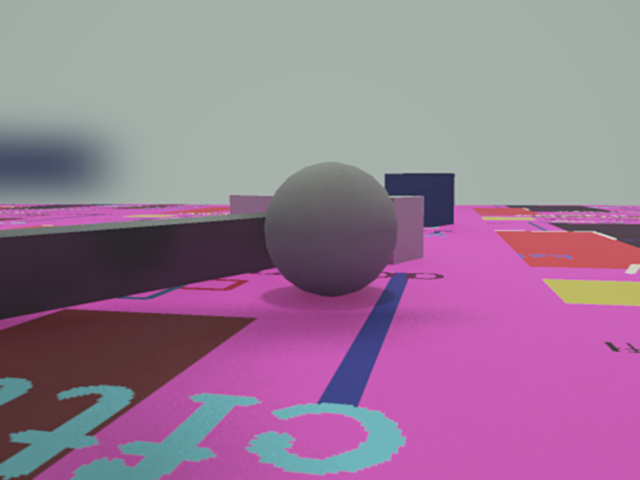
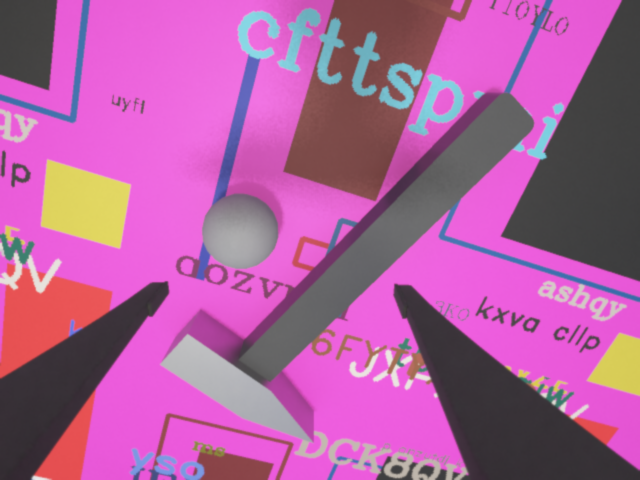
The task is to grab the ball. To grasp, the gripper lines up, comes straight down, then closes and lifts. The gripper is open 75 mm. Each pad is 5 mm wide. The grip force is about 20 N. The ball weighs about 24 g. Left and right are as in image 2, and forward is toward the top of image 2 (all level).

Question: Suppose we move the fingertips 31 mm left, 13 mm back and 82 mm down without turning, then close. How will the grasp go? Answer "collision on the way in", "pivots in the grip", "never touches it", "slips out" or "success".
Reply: slips out
